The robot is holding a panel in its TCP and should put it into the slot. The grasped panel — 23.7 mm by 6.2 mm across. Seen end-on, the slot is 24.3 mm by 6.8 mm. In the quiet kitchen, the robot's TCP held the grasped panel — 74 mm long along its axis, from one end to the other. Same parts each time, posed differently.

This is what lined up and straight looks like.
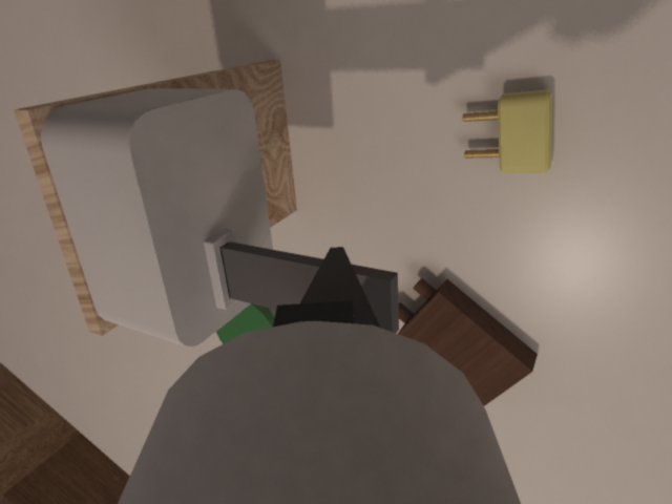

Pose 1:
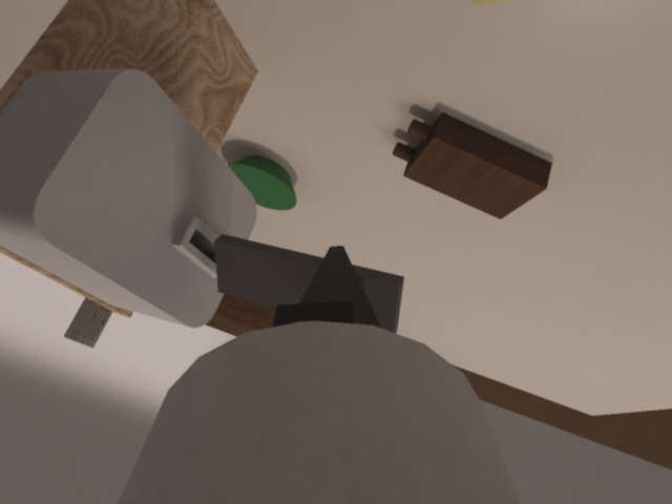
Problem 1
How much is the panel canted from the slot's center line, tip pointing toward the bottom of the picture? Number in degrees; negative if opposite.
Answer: -3
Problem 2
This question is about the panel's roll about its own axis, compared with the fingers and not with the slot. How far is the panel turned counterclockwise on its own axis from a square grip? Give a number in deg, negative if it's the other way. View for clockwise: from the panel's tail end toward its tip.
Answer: 0
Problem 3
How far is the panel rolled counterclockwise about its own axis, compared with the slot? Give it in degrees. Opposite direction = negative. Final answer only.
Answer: -37
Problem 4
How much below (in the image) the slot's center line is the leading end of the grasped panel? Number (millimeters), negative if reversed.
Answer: +4.9
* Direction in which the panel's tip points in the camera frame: [-0.93, -0.21, 0.30]

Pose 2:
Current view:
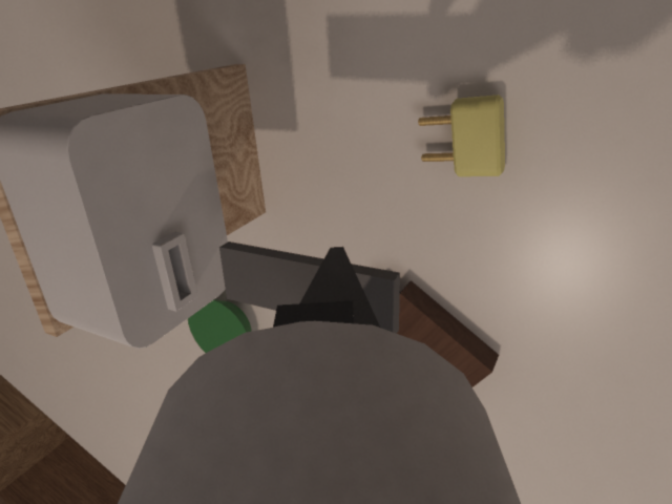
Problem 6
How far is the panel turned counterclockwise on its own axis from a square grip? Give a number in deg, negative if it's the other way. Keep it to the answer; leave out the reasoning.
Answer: -2
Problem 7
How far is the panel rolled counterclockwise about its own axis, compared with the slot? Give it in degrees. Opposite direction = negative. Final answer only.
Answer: -2
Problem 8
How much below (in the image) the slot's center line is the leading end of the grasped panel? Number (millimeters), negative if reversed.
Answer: -5.3
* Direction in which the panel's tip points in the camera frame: [-0.90, -0.16, 0.42]
